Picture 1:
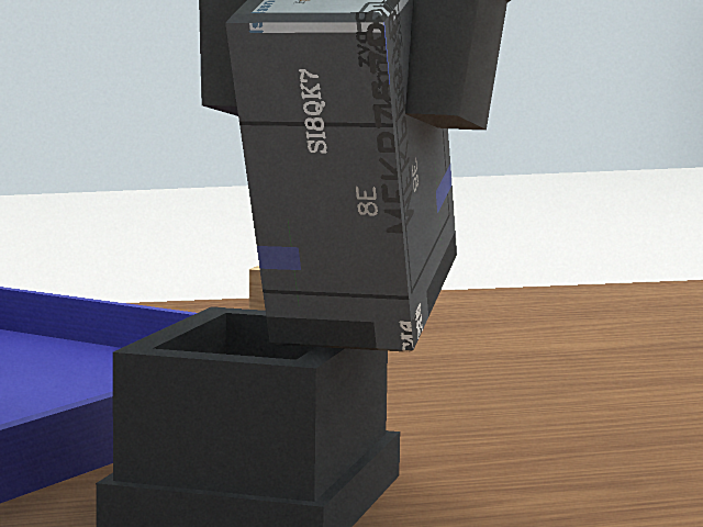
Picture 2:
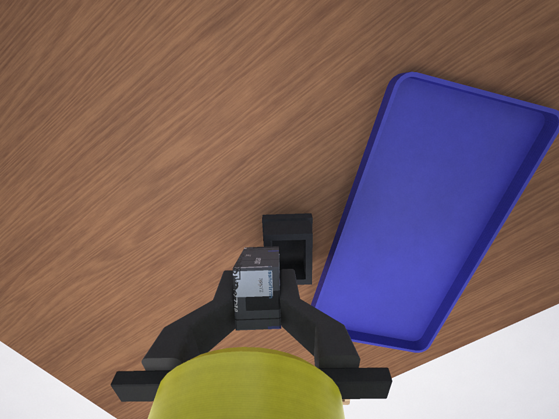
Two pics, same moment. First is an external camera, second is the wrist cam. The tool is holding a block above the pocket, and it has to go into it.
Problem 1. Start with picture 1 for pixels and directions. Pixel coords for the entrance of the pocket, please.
[258, 334]
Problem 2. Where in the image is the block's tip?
[367, 301]
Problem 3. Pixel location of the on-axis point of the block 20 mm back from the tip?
[356, 187]
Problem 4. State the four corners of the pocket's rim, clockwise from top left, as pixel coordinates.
[152, 348], [226, 312], [355, 321], [296, 359]
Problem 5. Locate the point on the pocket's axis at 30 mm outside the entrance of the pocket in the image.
[259, 149]
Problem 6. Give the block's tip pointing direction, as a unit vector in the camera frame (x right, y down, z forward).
[0.09, 0.89, 0.45]
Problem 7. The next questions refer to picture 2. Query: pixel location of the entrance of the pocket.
[288, 260]
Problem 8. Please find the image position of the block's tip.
[262, 269]
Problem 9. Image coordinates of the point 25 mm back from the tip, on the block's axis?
[260, 281]
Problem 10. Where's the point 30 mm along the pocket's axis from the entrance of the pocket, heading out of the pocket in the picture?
[290, 289]
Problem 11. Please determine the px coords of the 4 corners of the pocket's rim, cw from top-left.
[270, 240], [305, 239], [305, 279], [272, 280]
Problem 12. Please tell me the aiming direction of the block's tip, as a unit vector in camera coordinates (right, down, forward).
[-0.01, -0.07, 1.00]
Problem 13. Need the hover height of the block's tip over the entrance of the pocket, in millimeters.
6.1
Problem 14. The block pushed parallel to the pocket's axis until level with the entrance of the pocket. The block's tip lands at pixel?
[263, 264]
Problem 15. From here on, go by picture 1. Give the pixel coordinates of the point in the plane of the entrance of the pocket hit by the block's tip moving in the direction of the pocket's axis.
[367, 339]
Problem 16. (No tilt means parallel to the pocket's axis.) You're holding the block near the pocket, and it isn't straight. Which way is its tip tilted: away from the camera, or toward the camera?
away
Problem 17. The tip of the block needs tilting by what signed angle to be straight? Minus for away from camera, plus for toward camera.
+18°
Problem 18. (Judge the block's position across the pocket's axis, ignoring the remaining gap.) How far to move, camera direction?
3.1 mm away from the camera.
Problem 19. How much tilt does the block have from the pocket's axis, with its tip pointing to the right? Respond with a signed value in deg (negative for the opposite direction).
7
